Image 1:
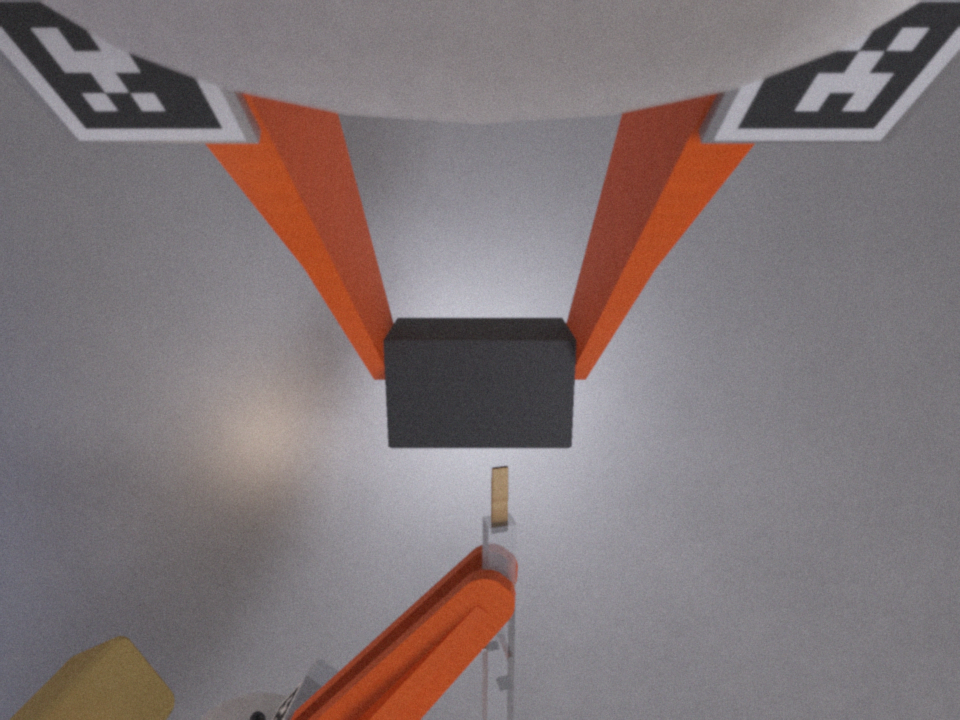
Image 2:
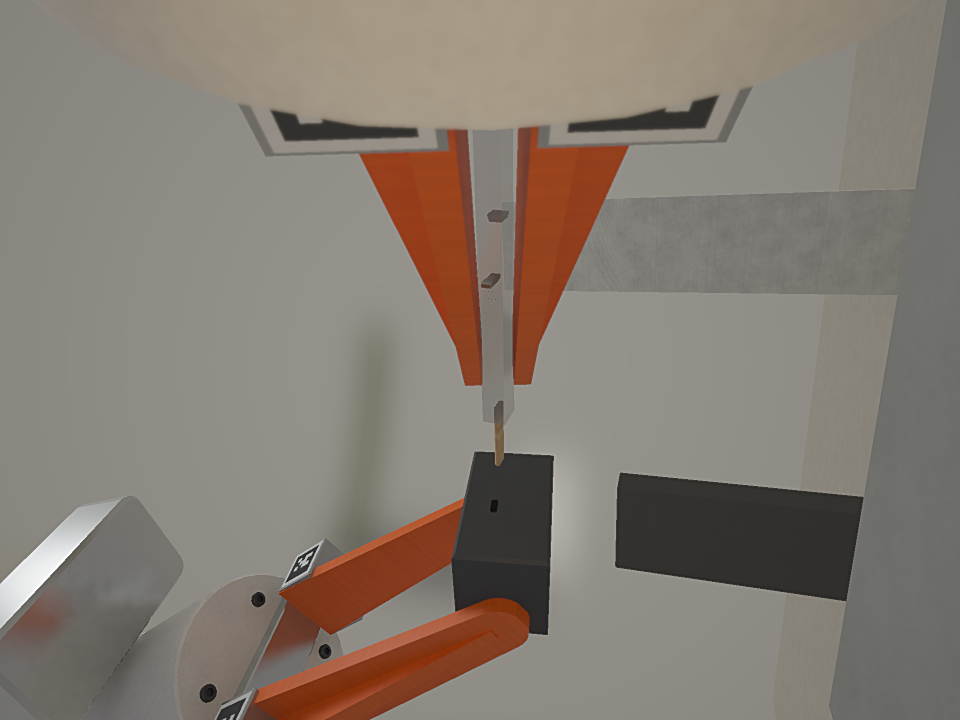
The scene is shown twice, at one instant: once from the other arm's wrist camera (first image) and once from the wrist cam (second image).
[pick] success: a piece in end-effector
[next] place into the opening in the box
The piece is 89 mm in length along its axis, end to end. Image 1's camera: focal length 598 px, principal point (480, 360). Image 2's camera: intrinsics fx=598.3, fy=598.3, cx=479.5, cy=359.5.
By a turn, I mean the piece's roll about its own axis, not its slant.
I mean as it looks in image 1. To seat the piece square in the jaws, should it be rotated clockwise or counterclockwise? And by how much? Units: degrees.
clockwise, 21°
